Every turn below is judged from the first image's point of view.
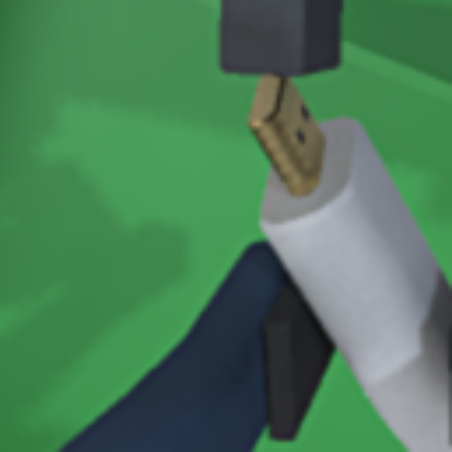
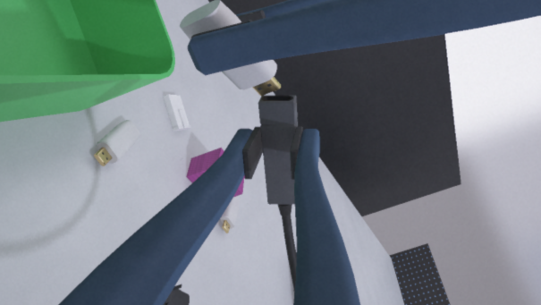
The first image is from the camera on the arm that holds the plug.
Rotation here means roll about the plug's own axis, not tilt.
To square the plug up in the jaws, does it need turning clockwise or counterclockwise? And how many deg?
9° clockwise
